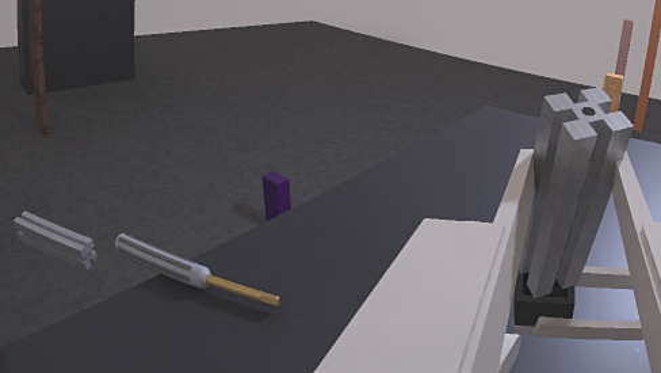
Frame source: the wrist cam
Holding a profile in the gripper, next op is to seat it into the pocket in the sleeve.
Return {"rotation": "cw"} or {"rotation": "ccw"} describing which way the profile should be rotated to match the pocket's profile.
{"rotation": "cw"}
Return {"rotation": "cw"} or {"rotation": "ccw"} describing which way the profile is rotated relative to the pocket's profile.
{"rotation": "ccw"}
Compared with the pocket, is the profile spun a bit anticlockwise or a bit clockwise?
anticlockwise
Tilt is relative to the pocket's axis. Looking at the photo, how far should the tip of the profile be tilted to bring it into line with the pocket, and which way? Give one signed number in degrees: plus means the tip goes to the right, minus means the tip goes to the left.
6°
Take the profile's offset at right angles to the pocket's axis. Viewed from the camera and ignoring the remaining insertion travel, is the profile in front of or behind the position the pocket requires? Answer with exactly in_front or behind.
in_front
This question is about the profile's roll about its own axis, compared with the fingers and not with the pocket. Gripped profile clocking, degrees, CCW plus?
+28°
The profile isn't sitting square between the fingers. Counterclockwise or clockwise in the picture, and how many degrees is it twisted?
Counterclockwise, 28°
